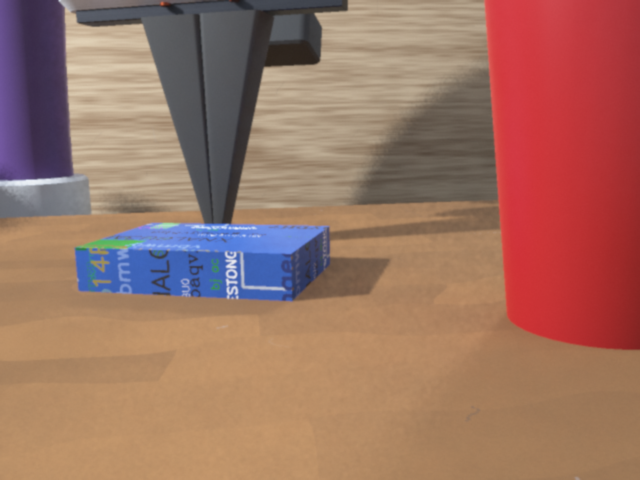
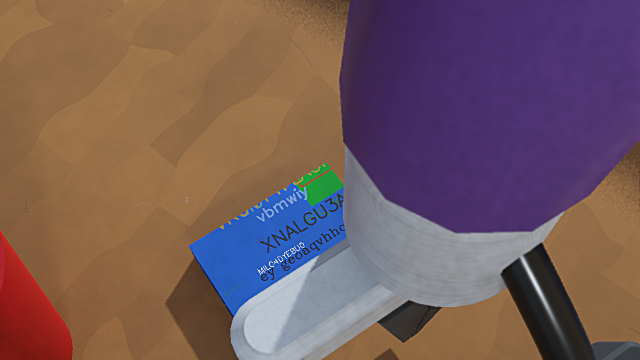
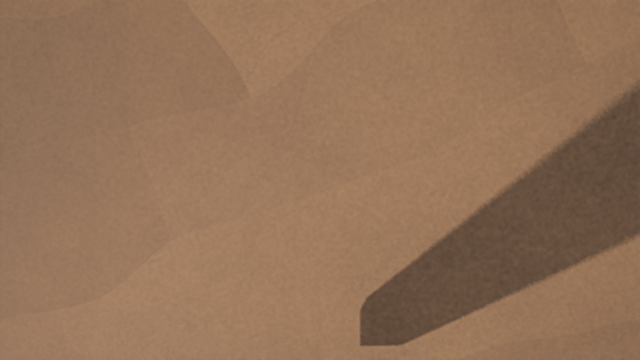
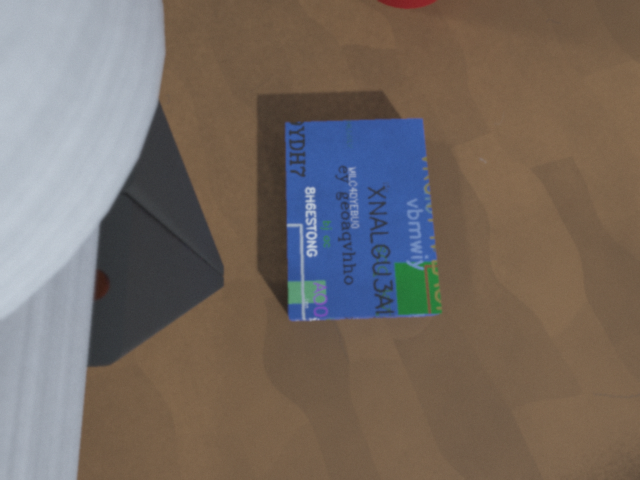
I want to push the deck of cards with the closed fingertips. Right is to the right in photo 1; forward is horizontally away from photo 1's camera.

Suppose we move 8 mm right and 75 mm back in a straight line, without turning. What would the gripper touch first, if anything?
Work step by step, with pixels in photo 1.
Path of the gripper's tip: (218, 228) to (208, 260)
Height above the table: 9 mm to 9 mm
After 28 mm, a finger hits the deck of cards at (210, 224).
Answer: The deck of cards
